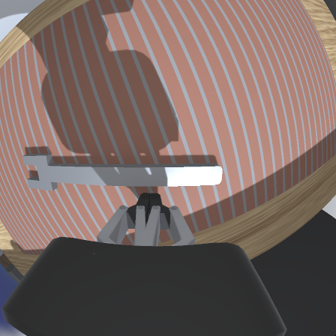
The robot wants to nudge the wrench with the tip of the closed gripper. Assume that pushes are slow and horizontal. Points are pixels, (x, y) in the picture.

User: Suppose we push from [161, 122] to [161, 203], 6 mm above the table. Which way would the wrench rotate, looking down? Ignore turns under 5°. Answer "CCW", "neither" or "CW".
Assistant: CW
